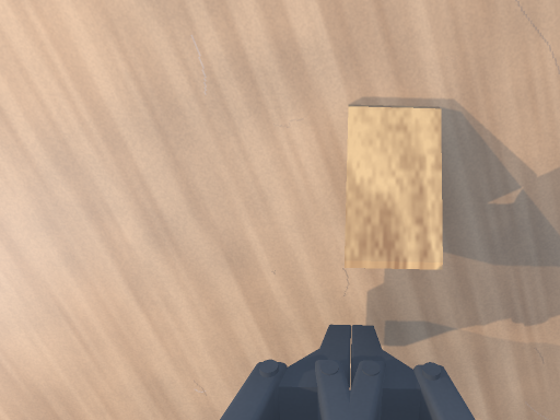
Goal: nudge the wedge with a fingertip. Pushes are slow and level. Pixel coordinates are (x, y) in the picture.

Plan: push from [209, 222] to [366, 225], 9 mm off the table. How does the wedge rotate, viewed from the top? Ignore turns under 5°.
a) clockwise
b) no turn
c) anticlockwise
c
